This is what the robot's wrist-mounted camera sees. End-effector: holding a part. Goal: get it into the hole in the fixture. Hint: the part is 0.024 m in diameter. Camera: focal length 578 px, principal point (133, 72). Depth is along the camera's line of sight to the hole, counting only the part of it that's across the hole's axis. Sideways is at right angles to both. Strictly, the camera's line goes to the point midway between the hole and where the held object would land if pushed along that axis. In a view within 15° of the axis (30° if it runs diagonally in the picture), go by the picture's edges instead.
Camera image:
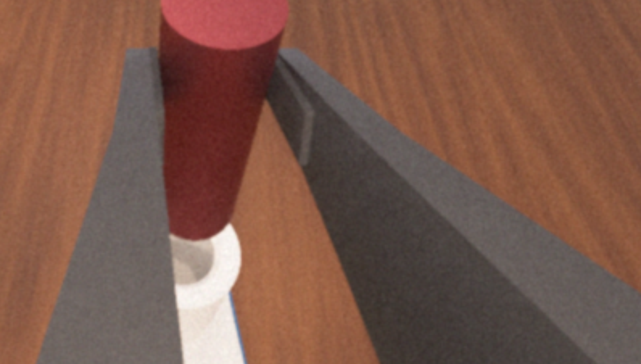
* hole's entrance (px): (181, 248)
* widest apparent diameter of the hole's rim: 71 px
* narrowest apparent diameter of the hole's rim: 64 px
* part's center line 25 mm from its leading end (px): (200, 155)
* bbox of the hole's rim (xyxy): [147, 216, 216, 282]
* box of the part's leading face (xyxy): [151, 166, 233, 241]
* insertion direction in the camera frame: [-0.09, 0.65, 0.75]
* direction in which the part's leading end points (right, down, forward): [0.00, 0.65, 0.76]
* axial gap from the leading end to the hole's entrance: 40 mm
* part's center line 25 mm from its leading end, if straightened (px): (208, 155)
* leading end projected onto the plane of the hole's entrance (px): (173, 258)
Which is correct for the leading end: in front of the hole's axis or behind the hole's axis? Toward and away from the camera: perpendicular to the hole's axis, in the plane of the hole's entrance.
in front
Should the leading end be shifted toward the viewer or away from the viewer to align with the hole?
away
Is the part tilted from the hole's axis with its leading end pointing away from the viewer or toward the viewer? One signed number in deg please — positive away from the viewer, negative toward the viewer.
2
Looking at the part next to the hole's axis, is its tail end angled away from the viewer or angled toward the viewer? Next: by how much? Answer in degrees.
2° toward
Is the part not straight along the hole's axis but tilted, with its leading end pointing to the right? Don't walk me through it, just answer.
yes
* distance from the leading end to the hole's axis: 5 mm
